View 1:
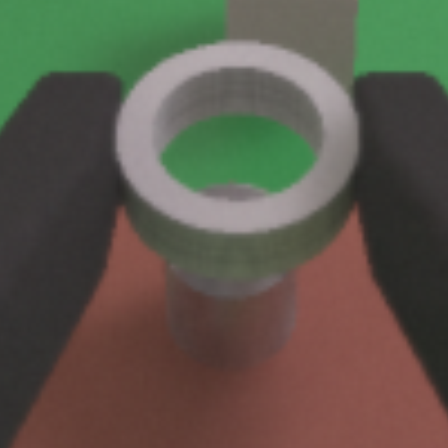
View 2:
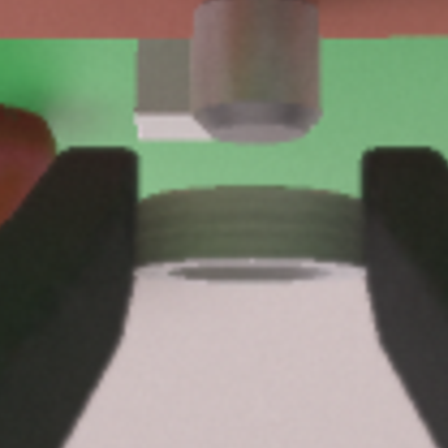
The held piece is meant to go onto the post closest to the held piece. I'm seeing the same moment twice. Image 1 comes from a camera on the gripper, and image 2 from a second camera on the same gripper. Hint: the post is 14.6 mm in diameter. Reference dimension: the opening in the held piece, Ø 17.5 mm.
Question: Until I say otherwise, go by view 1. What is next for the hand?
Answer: It's lined up and straight, so slide it straight on.
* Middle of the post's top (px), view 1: [231, 225]
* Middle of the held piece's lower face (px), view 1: [237, 178]
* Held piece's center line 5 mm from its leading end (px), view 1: [237, 143]
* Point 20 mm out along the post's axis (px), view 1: [229, 87]
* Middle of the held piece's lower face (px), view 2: [250, 204]
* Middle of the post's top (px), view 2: [256, 134]
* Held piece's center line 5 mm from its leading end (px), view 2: [250, 253]
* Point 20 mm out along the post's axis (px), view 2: [257, 332]
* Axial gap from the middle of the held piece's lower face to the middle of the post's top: 7.4 mm
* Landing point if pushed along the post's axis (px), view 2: [250, 134]
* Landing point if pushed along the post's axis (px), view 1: [238, 227]
